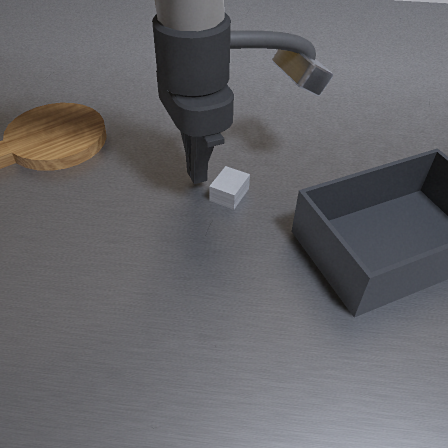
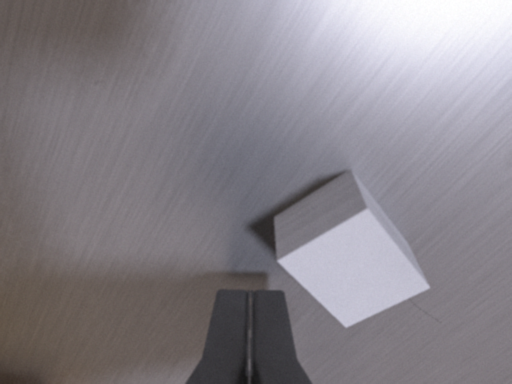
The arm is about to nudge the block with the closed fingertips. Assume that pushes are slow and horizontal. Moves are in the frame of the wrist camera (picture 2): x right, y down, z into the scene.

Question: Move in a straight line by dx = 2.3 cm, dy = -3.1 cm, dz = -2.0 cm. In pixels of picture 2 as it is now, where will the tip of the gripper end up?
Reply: (336, 211)

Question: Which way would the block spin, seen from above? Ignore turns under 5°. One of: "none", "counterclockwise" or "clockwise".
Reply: clockwise
